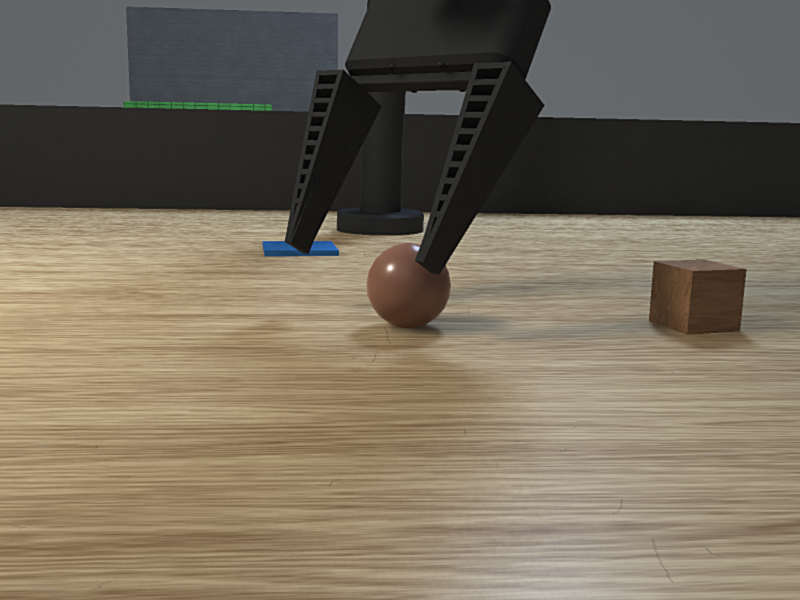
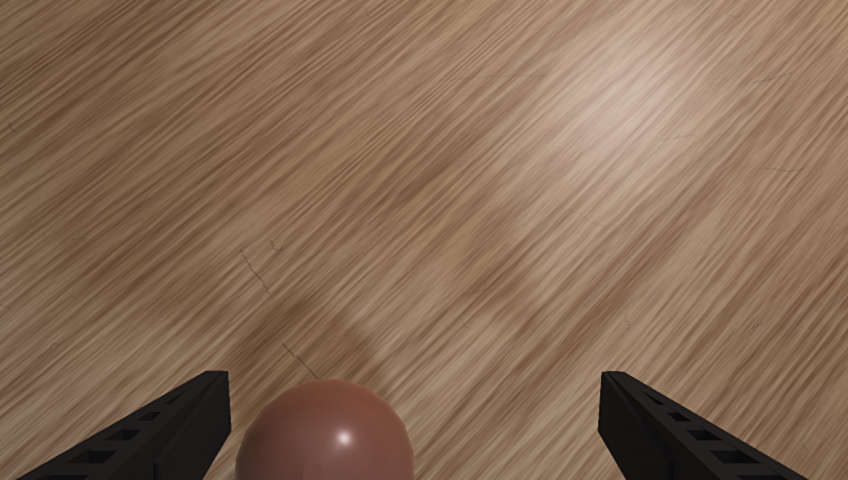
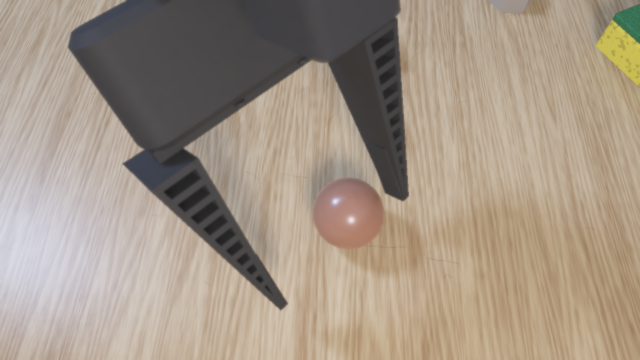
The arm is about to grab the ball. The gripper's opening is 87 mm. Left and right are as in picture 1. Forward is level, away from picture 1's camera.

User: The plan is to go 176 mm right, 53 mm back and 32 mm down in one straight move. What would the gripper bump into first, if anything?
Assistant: The ball
